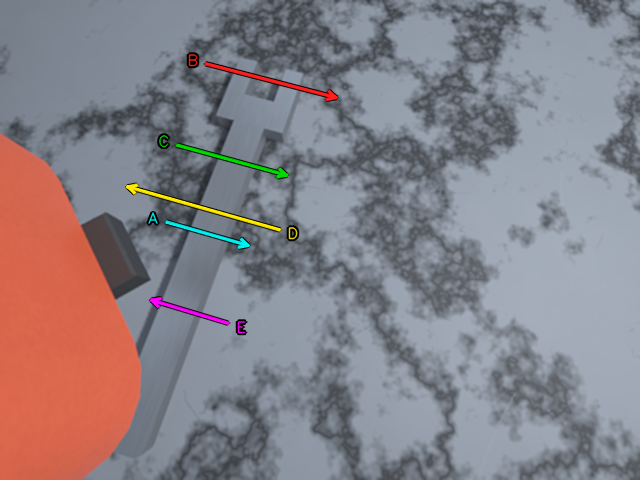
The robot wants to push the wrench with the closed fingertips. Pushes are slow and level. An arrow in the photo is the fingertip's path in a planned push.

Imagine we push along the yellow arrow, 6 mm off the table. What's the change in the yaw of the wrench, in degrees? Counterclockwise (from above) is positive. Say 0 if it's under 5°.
25
